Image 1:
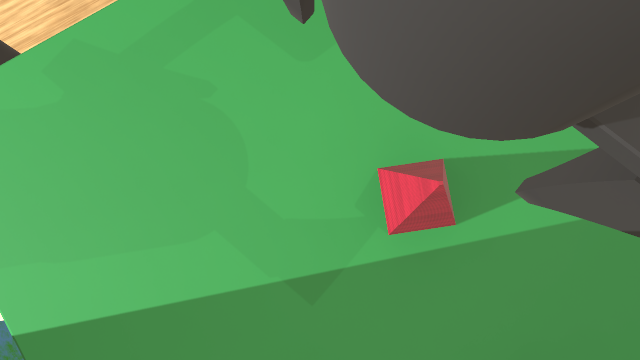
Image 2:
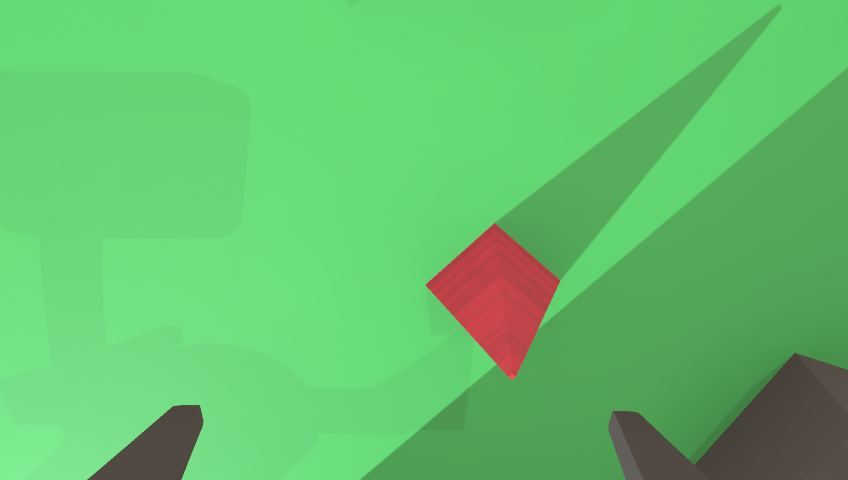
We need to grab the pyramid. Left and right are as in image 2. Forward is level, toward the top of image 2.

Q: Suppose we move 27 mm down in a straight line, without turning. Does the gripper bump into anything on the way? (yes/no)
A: no
